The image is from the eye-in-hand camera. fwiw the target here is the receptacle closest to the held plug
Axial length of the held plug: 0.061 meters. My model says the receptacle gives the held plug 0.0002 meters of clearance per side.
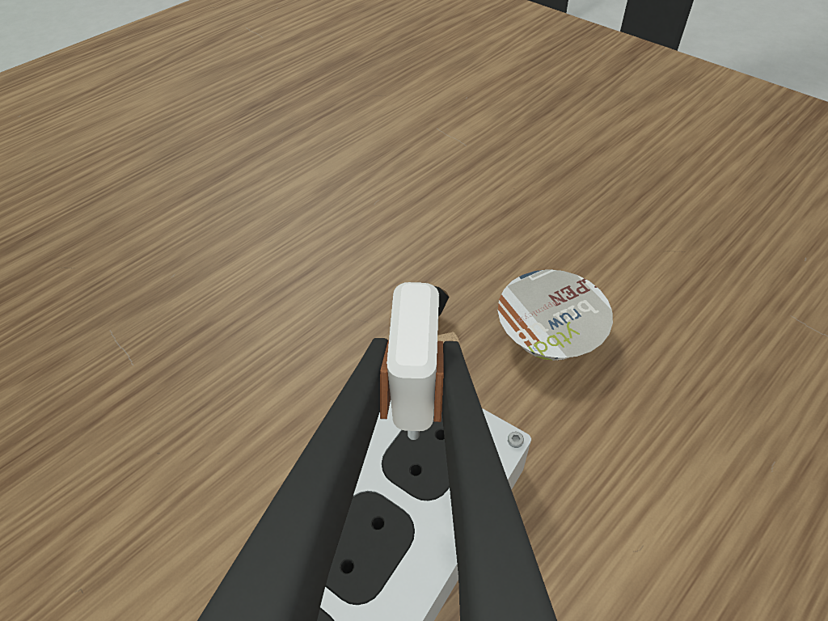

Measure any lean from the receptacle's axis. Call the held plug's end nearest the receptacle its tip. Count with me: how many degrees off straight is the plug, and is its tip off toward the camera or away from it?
4.6 degrees, away from the camera.

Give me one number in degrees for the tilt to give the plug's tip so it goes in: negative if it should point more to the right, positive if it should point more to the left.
-2.3°

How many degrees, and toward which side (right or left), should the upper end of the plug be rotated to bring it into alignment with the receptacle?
2.3° to the left

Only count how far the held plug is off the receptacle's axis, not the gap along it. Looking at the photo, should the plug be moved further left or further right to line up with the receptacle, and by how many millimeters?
Further right, 3.9 mm

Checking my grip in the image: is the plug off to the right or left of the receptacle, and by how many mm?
Left, 3.9 mm

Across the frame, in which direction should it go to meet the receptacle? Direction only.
right

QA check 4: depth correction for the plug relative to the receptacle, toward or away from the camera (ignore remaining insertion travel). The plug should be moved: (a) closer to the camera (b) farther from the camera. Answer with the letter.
a

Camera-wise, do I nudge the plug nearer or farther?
nearer

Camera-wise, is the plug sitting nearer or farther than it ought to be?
farther

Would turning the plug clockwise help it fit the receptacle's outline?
Yes.

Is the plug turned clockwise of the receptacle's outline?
No.
